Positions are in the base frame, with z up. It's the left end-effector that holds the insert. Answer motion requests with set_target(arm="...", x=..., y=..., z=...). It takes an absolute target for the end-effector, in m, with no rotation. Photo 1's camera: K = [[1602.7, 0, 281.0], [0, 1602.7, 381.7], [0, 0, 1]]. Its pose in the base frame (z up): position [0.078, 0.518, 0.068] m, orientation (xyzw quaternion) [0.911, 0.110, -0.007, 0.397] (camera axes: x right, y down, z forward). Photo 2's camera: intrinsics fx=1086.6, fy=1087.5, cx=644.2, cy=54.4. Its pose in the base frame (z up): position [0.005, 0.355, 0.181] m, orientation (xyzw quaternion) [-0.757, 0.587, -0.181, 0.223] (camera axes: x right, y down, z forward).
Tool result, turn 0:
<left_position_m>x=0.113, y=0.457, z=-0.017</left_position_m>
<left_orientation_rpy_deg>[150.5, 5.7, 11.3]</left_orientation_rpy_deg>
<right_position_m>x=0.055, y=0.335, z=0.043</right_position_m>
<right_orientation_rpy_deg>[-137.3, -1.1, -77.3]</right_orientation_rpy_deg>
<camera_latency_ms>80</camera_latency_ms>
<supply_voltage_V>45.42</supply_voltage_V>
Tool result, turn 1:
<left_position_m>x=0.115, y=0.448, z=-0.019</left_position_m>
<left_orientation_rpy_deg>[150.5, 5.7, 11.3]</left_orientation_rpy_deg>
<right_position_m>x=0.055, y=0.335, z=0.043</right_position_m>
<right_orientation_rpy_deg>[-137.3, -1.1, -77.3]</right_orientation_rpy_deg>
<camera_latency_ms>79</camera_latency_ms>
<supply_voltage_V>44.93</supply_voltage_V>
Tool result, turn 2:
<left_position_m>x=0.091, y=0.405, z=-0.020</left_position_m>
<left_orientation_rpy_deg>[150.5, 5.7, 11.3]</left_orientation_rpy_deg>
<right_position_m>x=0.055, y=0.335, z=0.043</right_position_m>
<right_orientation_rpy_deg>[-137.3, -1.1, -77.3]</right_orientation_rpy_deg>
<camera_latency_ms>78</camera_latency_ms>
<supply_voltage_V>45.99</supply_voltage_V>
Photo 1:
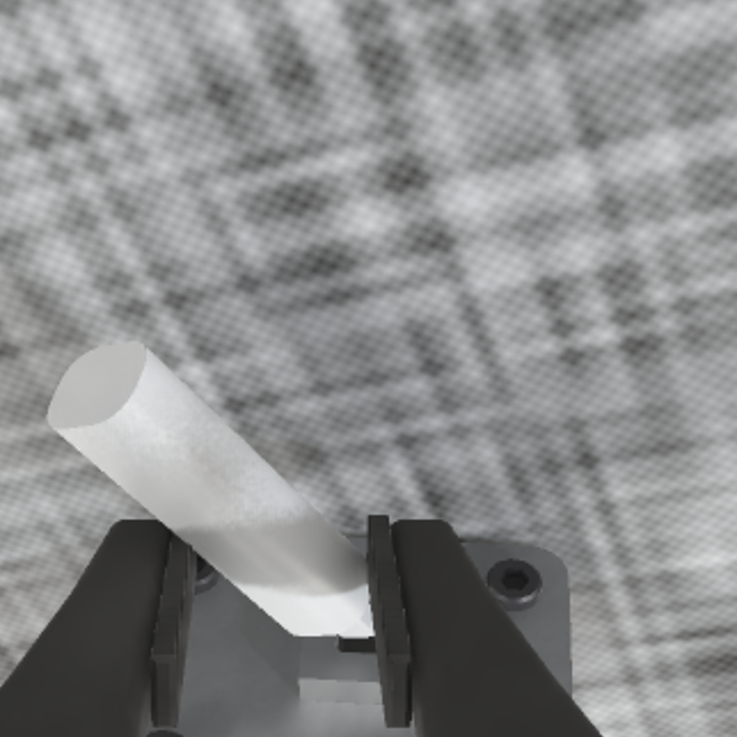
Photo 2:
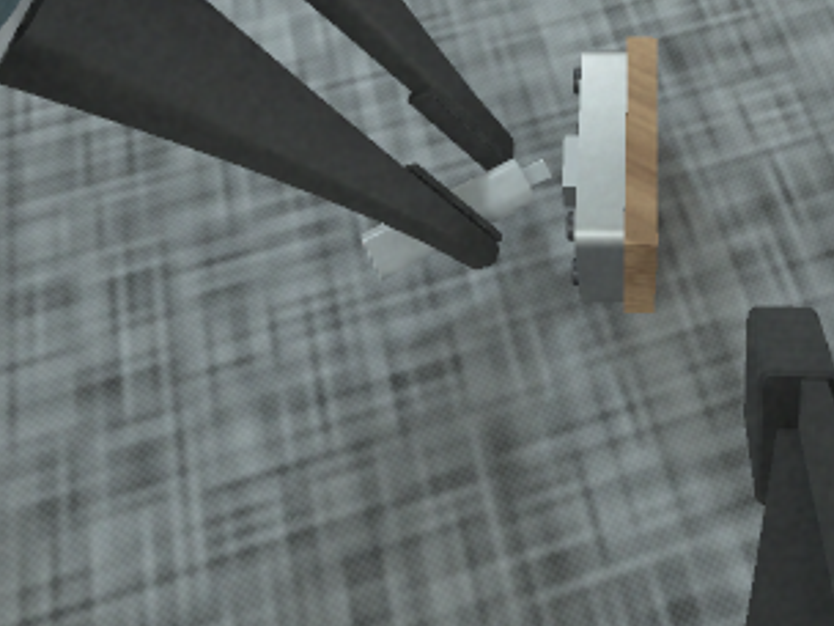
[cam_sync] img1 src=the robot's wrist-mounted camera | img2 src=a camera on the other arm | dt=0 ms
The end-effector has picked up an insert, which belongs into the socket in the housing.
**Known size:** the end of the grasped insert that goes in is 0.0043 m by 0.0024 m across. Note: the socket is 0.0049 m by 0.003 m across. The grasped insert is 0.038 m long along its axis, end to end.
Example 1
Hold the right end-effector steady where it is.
set_target(arm="right", x=0.055, y=0.335, z=0.043)
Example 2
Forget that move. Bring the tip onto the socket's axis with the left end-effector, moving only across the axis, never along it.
set_target(arm="left", x=0.091, y=0.405, z=-0.021)
